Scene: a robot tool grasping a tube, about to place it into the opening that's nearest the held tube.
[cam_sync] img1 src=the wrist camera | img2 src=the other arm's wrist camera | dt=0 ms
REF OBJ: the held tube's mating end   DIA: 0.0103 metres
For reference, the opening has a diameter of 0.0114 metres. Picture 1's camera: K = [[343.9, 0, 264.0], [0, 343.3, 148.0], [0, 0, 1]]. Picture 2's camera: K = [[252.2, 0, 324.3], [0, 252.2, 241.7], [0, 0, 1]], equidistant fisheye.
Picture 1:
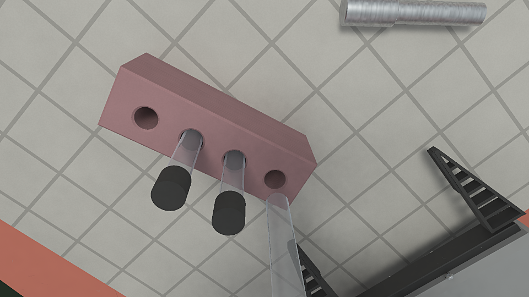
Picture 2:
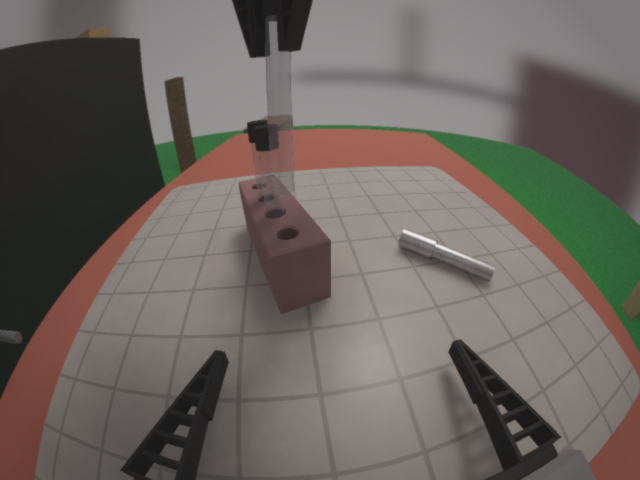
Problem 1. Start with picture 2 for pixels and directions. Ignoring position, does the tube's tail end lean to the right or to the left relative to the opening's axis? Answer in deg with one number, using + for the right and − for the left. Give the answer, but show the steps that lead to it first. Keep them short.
Leading end at (284, 191)
50 mm back along its center line: (278, 83)
If it were straight, that would be at (275, 83)
The difference has a component of 3.3 px to the right
At about 2.42 px/mm, that's 3.3 / 2.42 = 1.4 mm
Its tail end leans asin(1.4 / 50) = 2° that way, so its leading end points to the left
=> 2
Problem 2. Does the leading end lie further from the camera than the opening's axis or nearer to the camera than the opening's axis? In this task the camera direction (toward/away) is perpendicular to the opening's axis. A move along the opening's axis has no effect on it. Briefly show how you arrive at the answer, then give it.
Picture 2: leading end at (284, 191), opening at (287, 232)
Picture 1: leading end at (276, 201), opening at (275, 180)
Let g be the gap along the axis, d the offset away from picture 2's camera, and s the offset to the right in picture 2
s ≈ 0.7 mm
In picture 2 it looks 19.8 mm out along the axis: 0.84 g + 0.55 d = 19.8
In picture 1 it looks 9.7 mm out along the axis: 0.49 g - 0.67 d - 0.55 s = 9.7
Solving: g = 22.6 mm, d = 1.5 mm
=> further
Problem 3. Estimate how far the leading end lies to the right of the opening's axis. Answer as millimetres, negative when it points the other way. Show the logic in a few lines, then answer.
Leading end at (284, 191), opening at (287, 232)
Gap along the axis ≈ 22.6 mm
Pushed straight in, it lands at (288, 230)
Its miss has a component of 1.4 px to the right
Scale that way ≈ 1.92 px/mm
Offset = 1.4 / 1.92 = 0.7 mm
=> 0.7
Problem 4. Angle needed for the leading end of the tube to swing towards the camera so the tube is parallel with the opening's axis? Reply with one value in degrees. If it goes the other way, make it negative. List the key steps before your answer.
If it were straight, the tube would be seen about 66° from end-on
It's seen about 68° from end-on
Its tail end leans 68 - 66 = 2° further from the camera, so its leading end points nearer to the camera
=> -2
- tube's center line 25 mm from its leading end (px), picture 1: (281, 234)
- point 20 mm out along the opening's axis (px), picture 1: (277, 201)
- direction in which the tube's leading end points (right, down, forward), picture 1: [-0.03, -0.37, 0.93]
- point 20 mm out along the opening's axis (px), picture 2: (283, 197)
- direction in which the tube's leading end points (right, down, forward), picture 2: [-0.01, 0.83, 0.56]
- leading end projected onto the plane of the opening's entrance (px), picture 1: (273, 177)
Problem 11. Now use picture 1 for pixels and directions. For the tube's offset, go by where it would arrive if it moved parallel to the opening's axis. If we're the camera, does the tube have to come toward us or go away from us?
away from us
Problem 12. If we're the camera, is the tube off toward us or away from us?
toward us
